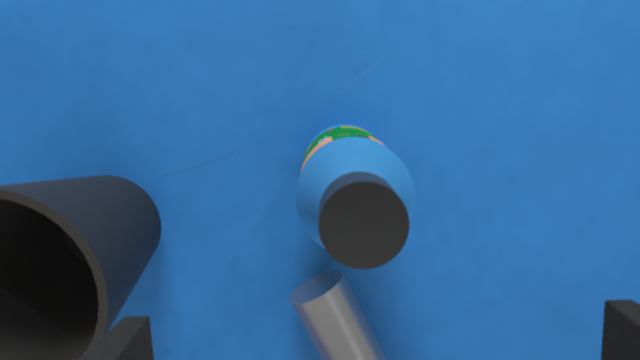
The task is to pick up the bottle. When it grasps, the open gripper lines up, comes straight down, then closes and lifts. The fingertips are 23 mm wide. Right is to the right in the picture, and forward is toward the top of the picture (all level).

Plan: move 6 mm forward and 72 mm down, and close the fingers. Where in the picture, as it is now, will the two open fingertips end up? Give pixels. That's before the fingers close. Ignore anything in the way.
(221, 239) and (489, 230)

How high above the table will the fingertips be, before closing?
104 mm

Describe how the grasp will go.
It's held firmly, and lifts cleanly.
